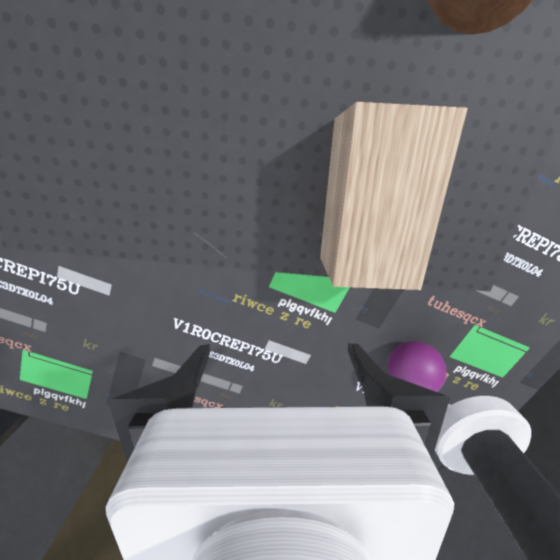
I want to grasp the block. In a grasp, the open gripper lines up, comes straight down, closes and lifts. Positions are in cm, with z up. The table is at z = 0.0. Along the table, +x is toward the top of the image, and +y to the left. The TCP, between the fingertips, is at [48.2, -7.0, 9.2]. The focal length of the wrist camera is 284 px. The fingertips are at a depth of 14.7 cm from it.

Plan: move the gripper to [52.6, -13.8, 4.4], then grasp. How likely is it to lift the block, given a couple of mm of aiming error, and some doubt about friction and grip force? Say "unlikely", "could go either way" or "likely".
could go either way

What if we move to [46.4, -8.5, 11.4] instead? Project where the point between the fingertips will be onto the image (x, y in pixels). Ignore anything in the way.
[311, 407]

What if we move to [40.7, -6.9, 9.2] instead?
[277, 448]

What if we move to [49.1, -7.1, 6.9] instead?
[280, 311]

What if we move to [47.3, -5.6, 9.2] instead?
[253, 362]
